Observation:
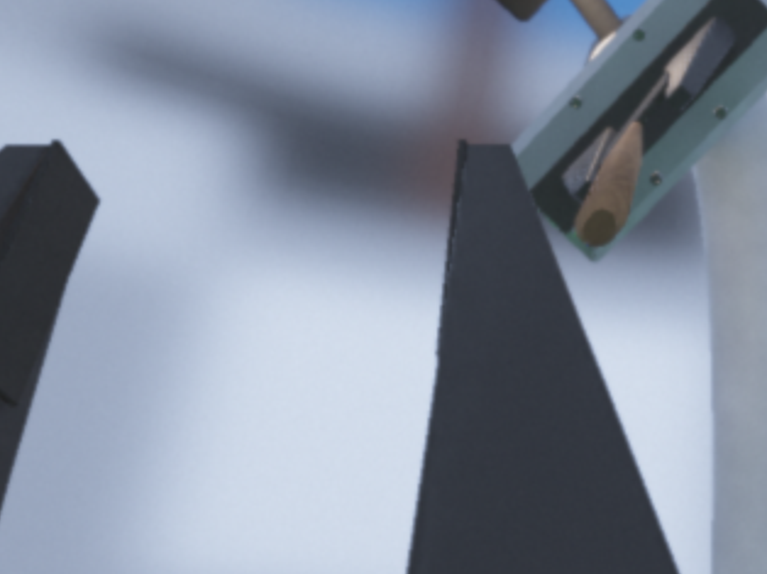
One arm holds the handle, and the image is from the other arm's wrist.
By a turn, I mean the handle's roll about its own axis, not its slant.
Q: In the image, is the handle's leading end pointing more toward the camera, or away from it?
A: toward
